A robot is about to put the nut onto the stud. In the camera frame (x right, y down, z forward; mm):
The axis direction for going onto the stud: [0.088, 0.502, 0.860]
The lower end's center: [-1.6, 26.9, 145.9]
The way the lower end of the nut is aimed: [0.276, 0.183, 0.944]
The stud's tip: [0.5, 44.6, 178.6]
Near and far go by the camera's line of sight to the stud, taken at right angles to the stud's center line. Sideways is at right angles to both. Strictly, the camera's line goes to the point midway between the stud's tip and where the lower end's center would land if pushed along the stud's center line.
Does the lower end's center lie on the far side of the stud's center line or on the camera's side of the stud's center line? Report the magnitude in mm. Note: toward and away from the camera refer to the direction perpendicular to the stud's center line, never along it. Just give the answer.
camera's side, 1.6 mm
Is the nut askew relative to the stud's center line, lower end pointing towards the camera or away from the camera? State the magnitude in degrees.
away, 15.2°
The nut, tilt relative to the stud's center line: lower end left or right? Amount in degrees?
right, 15.9°
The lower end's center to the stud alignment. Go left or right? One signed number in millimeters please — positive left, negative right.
0.8
